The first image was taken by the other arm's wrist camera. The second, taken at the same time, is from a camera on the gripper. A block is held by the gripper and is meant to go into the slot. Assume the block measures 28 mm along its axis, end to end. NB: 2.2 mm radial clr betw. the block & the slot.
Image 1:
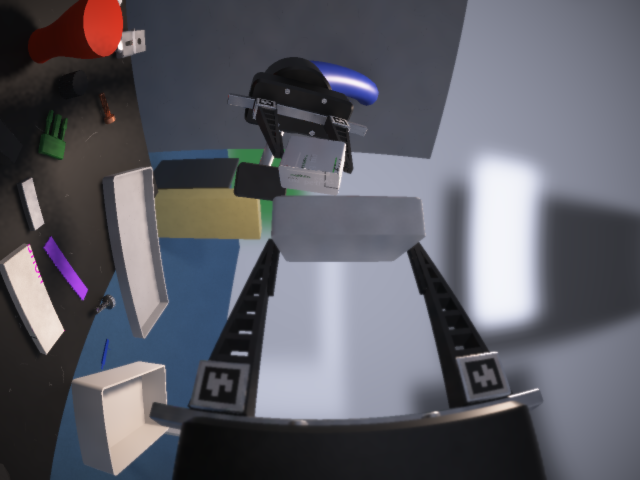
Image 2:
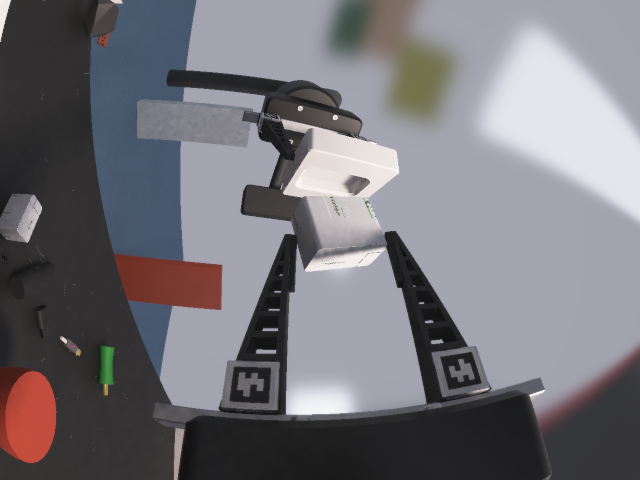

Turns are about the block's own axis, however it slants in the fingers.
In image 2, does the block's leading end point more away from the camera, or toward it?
away
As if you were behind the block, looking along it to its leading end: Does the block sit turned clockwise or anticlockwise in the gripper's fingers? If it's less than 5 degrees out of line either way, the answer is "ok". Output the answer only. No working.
clockwise
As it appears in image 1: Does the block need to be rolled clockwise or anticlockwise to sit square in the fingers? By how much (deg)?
clockwise, 22 degrees
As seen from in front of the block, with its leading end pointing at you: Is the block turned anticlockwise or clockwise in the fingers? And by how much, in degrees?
anticlockwise, 22 degrees
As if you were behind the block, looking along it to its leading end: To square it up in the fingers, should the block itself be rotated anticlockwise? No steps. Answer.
yes
